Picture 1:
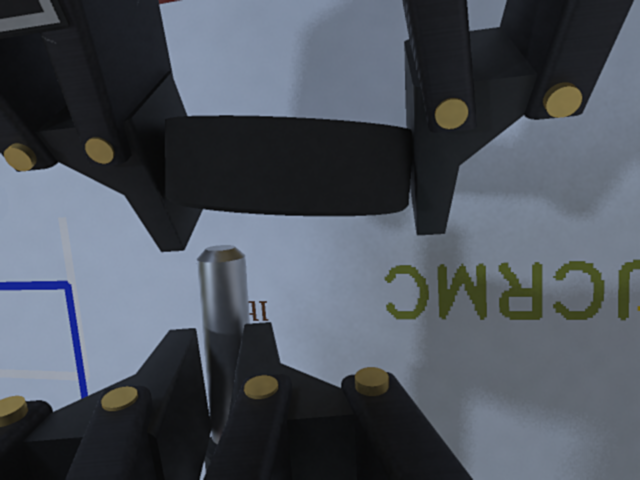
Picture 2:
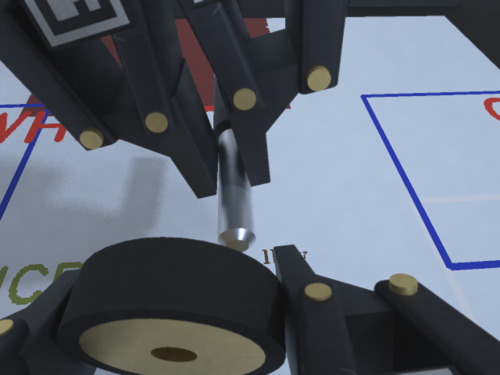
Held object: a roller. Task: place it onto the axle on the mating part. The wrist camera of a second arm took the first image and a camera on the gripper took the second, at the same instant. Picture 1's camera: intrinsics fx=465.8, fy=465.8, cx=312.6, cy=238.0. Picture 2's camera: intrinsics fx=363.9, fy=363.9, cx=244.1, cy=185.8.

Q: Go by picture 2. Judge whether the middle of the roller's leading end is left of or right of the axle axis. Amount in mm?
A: left, 12 mm

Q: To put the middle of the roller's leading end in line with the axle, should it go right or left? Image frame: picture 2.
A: right

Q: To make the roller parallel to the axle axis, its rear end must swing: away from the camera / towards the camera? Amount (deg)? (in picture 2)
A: towards, 1.8 degrees

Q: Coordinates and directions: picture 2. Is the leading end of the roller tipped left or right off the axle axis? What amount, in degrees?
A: right, 4.4 degrees

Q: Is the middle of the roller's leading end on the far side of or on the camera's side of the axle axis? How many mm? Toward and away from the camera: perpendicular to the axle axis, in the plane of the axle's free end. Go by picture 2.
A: far side, 6 mm

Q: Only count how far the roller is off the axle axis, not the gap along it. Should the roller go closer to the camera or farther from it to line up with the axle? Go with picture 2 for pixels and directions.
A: Closer

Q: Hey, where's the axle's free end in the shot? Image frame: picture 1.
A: (220, 247)

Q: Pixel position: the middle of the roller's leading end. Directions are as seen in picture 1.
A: (288, 202)

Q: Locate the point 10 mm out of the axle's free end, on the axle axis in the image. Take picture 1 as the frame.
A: (216, 195)

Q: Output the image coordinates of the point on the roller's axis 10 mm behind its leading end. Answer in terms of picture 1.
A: (290, 149)

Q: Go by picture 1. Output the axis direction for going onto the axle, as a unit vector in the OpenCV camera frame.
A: [0.04, 0.98, 0.17]

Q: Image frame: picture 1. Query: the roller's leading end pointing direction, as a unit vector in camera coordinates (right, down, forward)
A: [-0.04, 0.99, 0.16]

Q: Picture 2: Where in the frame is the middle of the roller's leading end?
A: (184, 290)

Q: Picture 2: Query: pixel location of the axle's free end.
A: (237, 246)

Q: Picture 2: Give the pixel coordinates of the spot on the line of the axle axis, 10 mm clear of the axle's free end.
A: (238, 285)

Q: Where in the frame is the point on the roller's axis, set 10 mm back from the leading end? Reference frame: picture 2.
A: (177, 334)

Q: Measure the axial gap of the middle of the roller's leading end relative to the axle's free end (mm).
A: 8 mm

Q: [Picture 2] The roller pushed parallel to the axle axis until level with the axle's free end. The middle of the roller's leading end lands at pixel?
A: (186, 260)

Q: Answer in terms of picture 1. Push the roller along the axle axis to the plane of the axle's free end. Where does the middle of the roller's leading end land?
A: (290, 242)
